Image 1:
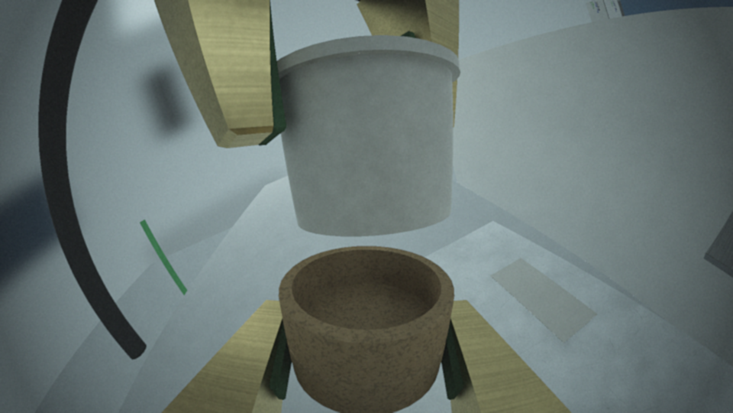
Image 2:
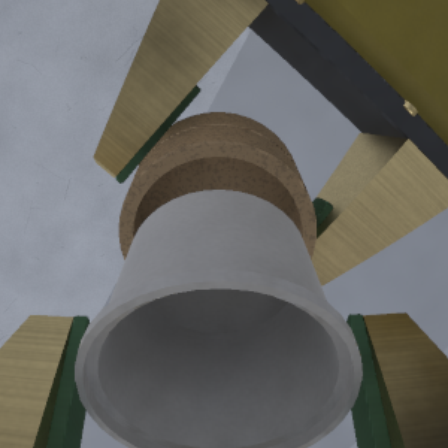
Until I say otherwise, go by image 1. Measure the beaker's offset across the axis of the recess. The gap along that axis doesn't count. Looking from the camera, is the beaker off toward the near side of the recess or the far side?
Near side
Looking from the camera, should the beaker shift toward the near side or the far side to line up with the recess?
Far side
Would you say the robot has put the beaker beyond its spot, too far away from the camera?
No
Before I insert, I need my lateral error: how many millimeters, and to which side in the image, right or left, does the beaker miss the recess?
1.4 mm, right
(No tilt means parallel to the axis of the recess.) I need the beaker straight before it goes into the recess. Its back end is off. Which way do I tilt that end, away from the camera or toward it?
Toward the camera.
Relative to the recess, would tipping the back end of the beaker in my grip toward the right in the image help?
Yes
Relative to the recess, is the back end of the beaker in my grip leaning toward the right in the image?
No
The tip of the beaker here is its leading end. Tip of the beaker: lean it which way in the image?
Left
